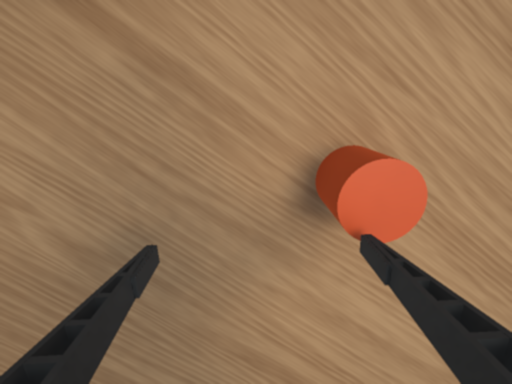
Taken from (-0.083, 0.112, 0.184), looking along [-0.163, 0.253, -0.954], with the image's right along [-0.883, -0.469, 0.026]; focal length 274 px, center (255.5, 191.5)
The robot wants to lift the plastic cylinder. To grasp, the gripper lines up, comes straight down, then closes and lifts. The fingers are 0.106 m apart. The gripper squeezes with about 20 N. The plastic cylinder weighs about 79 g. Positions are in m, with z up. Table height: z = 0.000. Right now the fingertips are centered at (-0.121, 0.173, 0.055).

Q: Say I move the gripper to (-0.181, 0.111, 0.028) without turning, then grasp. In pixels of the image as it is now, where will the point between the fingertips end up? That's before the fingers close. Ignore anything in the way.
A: (394, 183)

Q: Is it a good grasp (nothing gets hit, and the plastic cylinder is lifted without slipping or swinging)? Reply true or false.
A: true

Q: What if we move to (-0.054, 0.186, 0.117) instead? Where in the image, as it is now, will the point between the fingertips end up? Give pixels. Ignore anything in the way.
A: (41, 294)

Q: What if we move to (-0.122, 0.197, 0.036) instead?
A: (241, 263)

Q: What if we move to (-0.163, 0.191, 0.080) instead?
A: (321, 337)

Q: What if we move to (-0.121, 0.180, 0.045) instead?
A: (253, 248)

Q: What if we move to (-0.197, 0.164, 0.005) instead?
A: (352, 246)

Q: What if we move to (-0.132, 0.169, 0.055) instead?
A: (281, 250)

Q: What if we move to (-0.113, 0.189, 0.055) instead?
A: (232, 266)
